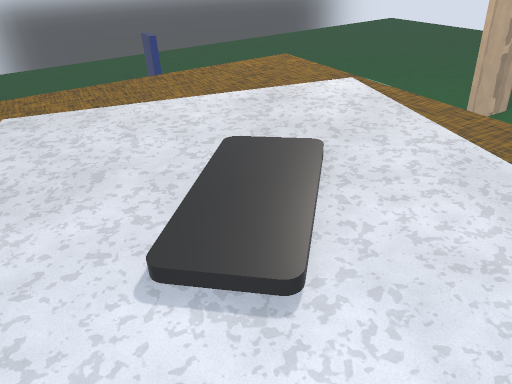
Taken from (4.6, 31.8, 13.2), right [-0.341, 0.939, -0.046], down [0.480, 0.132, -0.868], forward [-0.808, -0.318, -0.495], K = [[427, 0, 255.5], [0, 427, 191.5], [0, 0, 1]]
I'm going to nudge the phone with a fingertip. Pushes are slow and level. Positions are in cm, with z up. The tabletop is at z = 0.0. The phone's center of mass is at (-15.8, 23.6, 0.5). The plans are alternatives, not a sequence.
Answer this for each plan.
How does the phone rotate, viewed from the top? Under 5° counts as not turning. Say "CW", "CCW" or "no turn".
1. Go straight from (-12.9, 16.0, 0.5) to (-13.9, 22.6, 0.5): CCW
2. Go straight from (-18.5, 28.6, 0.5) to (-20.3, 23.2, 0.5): CCW
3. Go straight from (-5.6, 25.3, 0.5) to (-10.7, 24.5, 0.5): no turn
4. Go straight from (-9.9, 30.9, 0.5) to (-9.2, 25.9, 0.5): CW
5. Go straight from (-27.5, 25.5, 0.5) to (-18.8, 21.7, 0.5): CCW
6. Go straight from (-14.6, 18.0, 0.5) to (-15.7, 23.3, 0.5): no turn
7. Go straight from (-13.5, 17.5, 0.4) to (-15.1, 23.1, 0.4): CCW
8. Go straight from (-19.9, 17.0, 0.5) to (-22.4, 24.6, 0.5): CW
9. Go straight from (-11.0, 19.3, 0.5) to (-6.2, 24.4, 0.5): CCW
